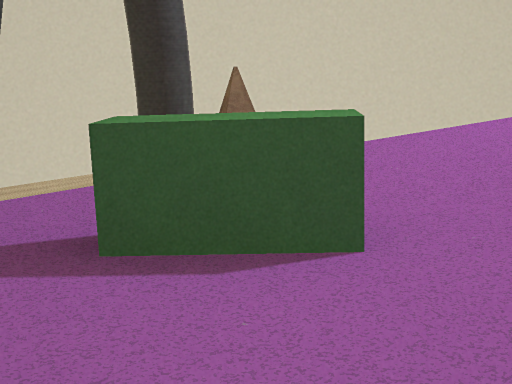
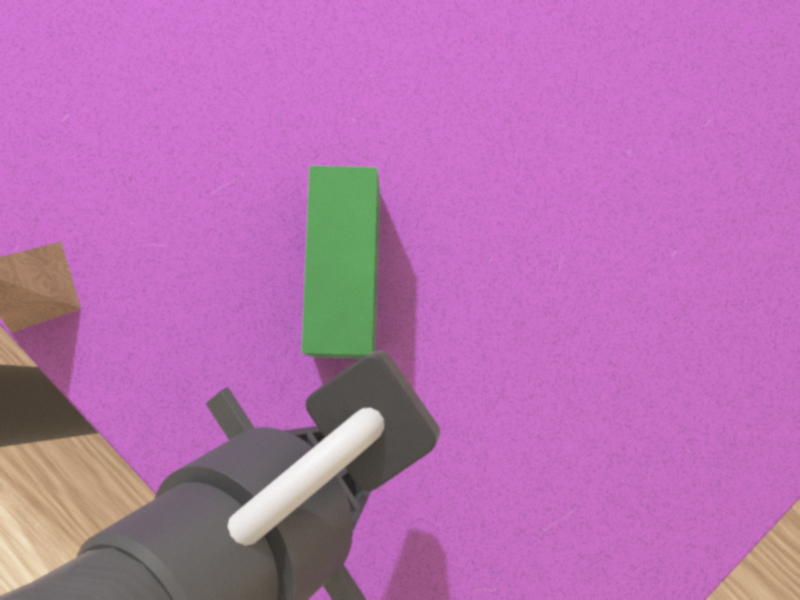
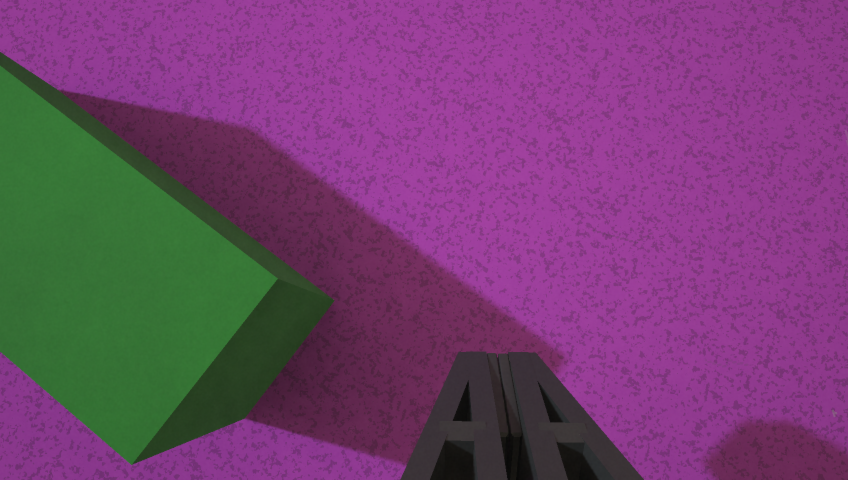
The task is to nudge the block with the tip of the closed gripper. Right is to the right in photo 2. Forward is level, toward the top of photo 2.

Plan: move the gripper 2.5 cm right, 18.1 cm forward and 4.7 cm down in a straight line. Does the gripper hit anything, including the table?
Yes.
